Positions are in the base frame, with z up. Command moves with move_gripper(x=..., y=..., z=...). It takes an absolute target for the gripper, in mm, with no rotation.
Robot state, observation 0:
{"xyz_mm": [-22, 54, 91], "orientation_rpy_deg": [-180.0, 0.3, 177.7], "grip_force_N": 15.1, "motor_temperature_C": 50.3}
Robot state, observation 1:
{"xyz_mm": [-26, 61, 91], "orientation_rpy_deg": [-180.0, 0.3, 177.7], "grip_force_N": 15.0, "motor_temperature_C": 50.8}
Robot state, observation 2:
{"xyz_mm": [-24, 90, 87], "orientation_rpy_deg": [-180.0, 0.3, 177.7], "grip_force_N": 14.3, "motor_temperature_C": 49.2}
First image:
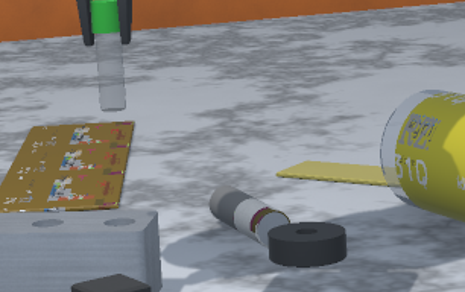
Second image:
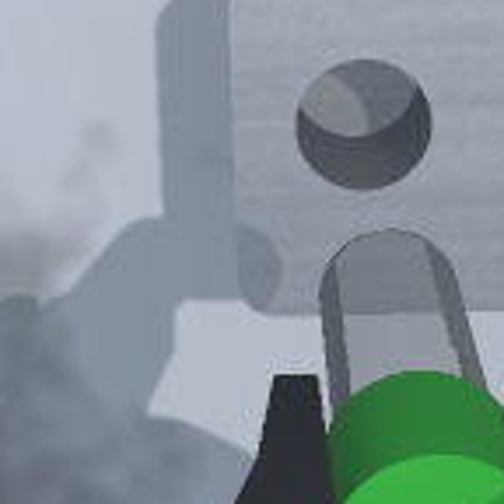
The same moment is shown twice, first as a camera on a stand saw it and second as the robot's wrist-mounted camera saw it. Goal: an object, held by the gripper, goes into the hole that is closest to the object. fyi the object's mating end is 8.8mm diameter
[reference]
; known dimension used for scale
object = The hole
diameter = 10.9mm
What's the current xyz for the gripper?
[-24, 90, 87]
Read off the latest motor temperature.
49.2 C
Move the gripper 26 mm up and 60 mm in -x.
move_gripper(x=-84, y=90, z=113)
